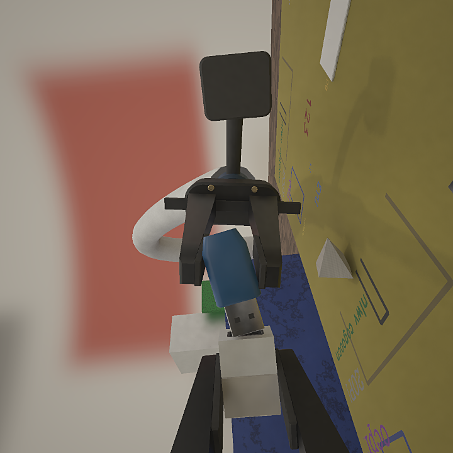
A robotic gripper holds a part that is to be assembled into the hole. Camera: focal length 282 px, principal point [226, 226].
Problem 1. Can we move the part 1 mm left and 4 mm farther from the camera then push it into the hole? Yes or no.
No. Tilt the part's back end 11° right, pivoting on its tip. Then make that move, and slide it straight in.
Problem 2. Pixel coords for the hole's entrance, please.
[245, 333]
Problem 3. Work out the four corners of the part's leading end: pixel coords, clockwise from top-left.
[233, 333], [263, 325], [264, 328], [232, 338]
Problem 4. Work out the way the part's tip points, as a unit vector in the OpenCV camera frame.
[0.28, 0.96, -0.05]
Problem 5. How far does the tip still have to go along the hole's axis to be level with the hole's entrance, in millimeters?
2 mm
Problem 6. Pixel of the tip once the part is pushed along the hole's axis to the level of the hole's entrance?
[249, 336]
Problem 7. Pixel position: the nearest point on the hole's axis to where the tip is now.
[244, 328]
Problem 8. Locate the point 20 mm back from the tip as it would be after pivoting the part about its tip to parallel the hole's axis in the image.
[243, 276]
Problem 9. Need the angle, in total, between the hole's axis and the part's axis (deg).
11
